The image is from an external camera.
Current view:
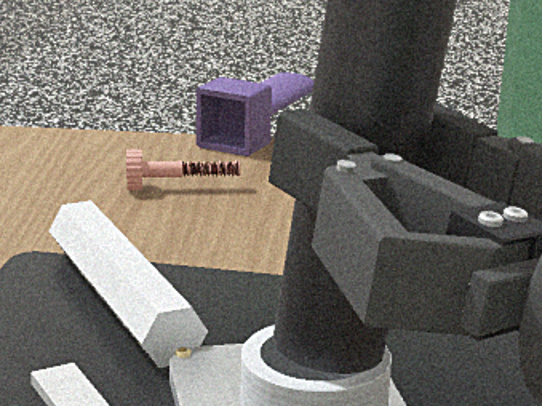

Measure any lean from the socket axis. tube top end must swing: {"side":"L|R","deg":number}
{"side":"L","deg":7}
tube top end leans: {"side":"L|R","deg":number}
{"side":"R","deg":7}
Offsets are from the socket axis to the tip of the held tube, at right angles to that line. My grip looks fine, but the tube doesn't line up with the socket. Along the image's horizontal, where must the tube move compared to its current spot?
To the left of it.
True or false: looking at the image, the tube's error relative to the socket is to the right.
True
